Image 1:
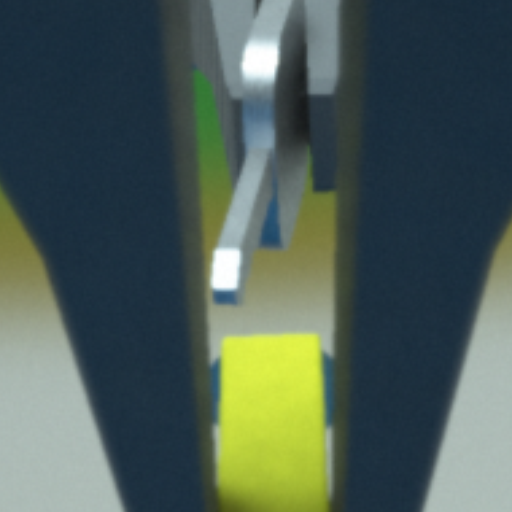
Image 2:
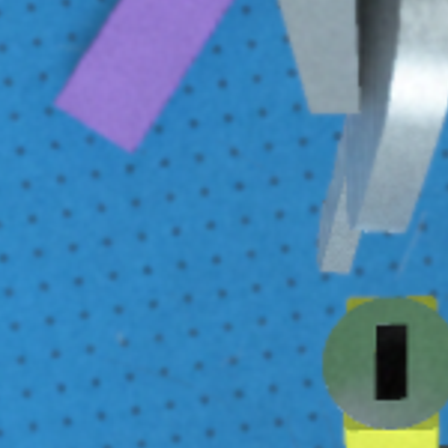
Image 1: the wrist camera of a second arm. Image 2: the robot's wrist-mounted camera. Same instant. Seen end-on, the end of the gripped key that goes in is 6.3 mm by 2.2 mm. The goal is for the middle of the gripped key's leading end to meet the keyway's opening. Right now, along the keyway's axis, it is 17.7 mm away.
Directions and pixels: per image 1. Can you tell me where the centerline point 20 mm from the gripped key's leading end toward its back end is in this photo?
(257, 188)

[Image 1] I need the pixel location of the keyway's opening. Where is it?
(274, 393)

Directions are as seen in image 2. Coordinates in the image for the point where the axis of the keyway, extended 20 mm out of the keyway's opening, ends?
(389, 263)

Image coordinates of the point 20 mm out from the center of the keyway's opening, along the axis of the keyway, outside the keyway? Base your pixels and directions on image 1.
(272, 261)

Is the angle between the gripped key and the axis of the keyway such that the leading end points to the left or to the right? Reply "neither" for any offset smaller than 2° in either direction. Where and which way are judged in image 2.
left

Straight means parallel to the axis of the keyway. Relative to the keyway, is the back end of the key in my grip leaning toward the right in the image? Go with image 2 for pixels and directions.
Yes

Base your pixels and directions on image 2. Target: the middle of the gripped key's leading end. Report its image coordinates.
(331, 252)

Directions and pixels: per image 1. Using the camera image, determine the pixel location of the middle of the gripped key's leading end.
(224, 296)

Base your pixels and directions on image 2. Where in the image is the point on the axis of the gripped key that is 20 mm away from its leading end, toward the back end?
(365, 126)

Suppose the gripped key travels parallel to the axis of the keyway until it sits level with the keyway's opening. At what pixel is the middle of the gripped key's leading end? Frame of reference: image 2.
(339, 340)

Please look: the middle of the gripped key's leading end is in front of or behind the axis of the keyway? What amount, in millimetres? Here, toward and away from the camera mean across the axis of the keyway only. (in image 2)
2 mm behind

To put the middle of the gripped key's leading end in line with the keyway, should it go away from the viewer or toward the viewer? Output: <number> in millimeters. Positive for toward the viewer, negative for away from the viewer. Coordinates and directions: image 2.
2

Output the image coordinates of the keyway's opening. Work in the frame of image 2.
(391, 361)

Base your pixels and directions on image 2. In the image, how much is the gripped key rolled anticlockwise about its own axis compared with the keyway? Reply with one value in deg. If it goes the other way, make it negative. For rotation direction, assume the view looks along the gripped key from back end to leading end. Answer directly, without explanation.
0.0

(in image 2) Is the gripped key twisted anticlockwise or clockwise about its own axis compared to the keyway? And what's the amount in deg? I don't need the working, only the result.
0.0°

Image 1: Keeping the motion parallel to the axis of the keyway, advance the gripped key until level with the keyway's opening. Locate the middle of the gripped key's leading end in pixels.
(221, 414)

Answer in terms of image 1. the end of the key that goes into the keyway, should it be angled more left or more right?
right

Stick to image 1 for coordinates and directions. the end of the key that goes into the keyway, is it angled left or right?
left
